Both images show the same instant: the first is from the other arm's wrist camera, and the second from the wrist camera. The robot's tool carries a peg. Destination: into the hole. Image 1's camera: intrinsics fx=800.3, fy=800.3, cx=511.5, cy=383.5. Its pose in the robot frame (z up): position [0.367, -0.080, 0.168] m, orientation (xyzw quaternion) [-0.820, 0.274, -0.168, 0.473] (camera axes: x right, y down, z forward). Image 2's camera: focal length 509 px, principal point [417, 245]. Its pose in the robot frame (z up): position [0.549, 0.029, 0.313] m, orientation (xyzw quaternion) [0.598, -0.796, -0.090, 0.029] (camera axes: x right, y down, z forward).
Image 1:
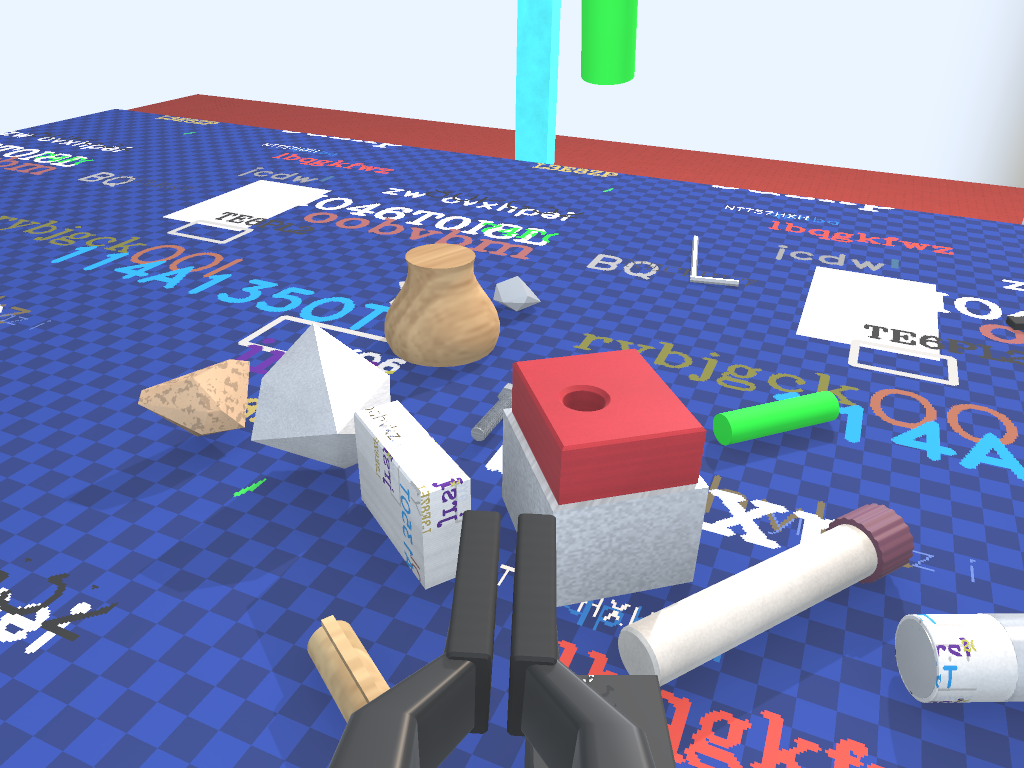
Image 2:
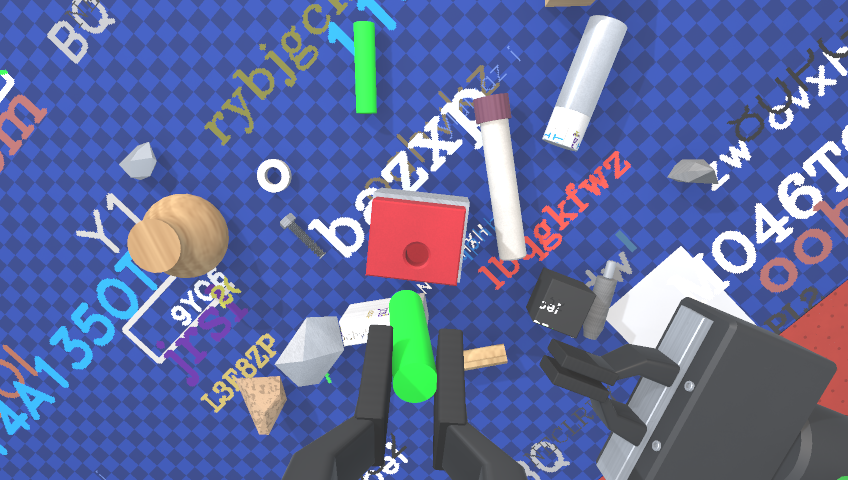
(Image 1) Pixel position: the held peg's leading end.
[607, 75]
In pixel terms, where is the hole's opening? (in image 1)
[584, 397]
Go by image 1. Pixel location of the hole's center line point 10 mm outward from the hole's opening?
[586, 366]
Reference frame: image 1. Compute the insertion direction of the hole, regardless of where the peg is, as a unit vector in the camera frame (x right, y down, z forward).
[-0.02, 0.87, 0.50]
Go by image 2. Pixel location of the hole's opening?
[416, 255]
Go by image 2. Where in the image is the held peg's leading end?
[405, 305]
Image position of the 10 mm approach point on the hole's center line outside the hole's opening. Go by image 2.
[415, 259]
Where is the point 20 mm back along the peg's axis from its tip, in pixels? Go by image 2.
[409, 331]
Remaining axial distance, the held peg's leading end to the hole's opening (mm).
86.0 mm
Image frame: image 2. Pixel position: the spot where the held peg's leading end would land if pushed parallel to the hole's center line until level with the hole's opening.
[419, 256]
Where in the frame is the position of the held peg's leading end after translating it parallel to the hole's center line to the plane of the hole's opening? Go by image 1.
[584, 400]
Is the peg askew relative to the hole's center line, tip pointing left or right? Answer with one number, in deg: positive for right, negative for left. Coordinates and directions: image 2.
-8
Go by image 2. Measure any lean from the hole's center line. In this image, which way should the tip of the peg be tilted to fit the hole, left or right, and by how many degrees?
Right, 8 degrees
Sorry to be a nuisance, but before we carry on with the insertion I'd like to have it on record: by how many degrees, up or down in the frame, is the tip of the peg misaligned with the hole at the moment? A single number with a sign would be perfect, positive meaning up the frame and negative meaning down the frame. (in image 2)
+7°
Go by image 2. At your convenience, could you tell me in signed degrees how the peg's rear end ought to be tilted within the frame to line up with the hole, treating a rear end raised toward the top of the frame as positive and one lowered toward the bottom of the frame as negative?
+7°
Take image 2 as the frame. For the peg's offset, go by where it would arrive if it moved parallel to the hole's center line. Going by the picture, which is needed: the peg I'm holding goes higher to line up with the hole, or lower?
higher
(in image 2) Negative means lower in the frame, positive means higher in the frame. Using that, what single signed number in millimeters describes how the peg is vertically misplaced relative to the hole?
-0.7 mm
